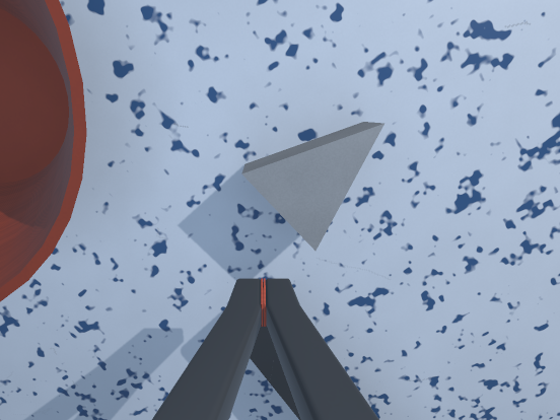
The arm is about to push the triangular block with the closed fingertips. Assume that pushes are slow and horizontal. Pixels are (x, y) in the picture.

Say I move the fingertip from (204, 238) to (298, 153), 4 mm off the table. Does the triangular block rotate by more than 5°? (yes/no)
yes
